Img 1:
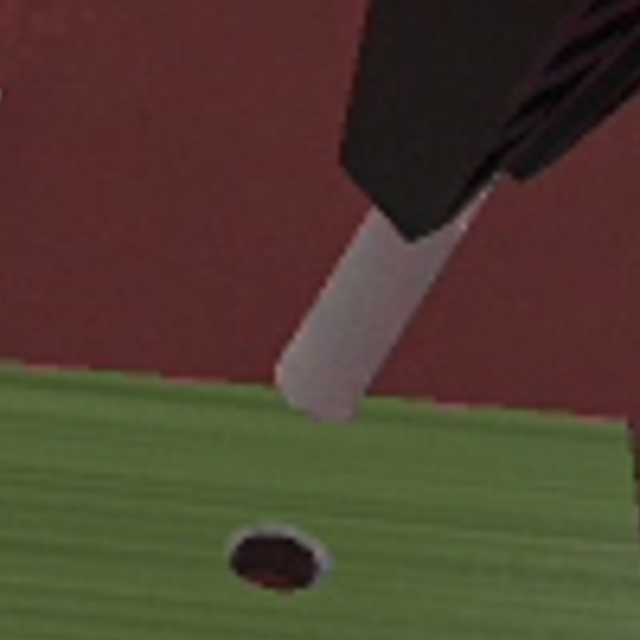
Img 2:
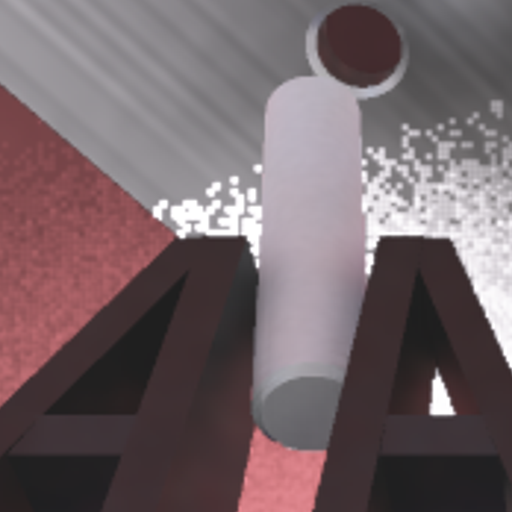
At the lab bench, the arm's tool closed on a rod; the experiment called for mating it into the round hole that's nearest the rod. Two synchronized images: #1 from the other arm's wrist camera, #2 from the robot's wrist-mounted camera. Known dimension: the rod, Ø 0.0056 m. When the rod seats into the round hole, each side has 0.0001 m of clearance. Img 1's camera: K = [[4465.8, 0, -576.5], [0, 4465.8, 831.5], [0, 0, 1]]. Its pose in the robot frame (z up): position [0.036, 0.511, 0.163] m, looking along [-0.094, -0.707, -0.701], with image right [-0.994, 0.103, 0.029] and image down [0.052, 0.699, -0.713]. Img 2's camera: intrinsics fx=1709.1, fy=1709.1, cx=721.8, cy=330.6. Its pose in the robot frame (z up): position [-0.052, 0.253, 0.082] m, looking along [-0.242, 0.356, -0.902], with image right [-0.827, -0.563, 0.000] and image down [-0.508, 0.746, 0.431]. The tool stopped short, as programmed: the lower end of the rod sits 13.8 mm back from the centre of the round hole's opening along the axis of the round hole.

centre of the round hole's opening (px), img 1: [276, 556]
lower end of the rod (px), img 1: [310, 393]
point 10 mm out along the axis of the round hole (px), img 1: [301, 439]
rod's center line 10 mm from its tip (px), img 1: [381, 279]
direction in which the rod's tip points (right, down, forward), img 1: [-0.30, 0.65, 0.70]
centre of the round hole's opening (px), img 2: [357, 48]
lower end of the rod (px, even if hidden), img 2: [313, 112]
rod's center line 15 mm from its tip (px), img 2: [312, 253]
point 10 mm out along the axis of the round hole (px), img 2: [326, 94]
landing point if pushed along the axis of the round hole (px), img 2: [357, 48]
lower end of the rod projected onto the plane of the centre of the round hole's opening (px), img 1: [276, 556]
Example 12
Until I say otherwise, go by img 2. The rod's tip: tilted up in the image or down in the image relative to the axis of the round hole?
up
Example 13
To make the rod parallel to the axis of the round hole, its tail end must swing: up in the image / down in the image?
up
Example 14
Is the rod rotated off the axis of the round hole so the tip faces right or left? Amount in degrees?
10.6° left
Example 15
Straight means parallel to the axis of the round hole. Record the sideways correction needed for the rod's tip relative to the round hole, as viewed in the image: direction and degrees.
Right, 10.6°
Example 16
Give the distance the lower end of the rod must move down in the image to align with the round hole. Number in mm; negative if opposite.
0.0
